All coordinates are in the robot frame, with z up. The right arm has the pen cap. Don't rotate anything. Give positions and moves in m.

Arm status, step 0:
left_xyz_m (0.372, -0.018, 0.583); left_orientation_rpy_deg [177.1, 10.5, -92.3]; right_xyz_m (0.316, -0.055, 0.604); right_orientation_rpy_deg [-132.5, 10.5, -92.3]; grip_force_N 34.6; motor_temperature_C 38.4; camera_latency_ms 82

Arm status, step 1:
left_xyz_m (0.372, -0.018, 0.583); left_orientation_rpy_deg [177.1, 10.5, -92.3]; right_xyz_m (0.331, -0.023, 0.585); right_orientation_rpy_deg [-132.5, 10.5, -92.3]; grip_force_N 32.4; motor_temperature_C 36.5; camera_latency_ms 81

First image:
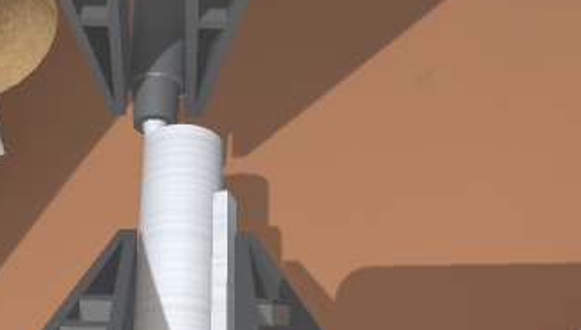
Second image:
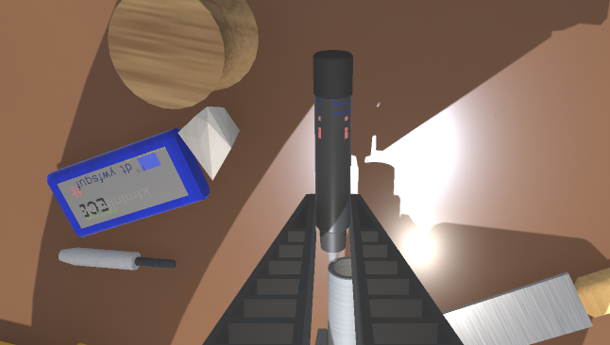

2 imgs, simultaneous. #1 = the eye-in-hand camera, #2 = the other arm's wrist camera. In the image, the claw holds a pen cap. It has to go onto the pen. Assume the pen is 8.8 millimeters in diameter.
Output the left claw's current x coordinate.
0.372
